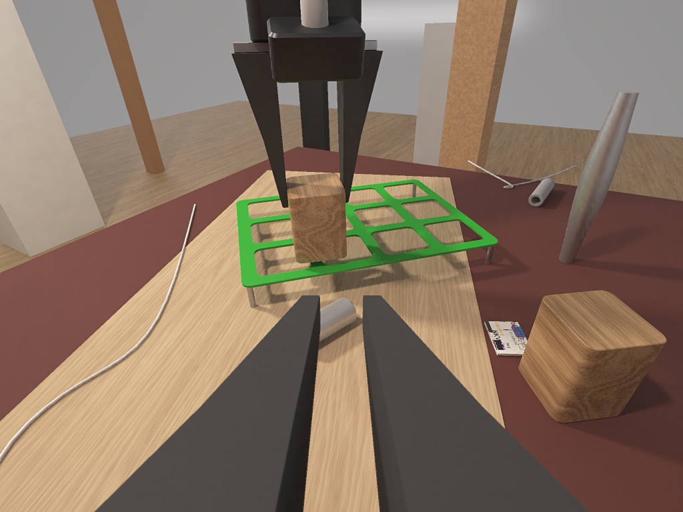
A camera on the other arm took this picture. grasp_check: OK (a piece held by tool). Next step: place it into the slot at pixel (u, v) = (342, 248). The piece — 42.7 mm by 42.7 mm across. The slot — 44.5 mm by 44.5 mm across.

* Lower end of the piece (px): [319, 247]
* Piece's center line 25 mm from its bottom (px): [317, 221]
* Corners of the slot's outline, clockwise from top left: [313, 240], [359, 233], [375, 257], [324, 265]
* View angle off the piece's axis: 57 degrees
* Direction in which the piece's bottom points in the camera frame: [0.03, 0.83, 0.56]
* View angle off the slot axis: 59 degrees
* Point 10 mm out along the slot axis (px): [342, 238]
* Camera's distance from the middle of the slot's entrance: 32.0 cm
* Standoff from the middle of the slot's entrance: 6.2 mm
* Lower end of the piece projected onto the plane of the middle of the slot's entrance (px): [319, 253]
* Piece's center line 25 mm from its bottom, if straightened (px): [317, 221]
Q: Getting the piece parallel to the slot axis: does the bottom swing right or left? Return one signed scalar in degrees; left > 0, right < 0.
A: +1
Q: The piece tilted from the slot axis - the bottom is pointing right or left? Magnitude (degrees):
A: 1 degree right
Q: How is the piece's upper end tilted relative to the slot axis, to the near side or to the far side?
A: Near side
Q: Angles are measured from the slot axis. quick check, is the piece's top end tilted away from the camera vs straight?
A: no
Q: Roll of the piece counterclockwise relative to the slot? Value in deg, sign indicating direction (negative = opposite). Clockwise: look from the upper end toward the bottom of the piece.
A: -5
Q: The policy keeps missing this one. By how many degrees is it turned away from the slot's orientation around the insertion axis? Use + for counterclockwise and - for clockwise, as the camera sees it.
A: -5°
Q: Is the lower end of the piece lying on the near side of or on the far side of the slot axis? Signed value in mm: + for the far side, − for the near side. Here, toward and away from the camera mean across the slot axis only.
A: -6.8
